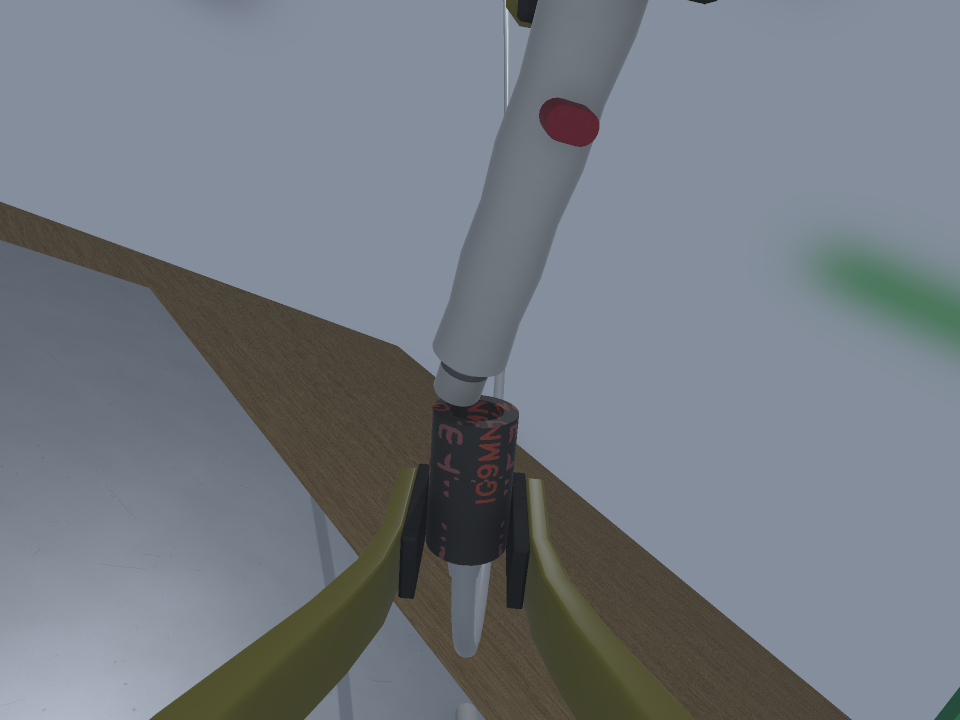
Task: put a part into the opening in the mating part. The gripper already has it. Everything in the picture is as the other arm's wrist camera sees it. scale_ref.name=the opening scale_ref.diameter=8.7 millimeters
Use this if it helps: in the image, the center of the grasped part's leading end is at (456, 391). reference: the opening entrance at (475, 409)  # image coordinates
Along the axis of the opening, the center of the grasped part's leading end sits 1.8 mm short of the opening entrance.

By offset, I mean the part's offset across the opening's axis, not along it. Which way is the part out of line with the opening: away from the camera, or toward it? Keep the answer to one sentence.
It is out of line away from the camera.
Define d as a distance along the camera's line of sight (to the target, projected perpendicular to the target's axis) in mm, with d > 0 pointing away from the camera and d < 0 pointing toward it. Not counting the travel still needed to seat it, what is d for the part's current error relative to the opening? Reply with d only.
2.8
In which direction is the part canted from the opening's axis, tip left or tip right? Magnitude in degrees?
left, 13 degrees
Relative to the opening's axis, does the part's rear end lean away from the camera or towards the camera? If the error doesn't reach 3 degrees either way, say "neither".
towards
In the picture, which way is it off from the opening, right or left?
left
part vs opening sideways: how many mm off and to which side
3.3 mm, left
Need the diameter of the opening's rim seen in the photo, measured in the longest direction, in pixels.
55 px
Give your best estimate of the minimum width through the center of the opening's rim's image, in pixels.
20 px
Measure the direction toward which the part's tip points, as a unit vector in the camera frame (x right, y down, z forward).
[-0.28, 0.80, 0.53]
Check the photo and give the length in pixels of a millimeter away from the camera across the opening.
2.4
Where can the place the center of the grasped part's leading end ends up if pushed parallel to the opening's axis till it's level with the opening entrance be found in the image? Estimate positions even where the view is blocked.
(455, 401)
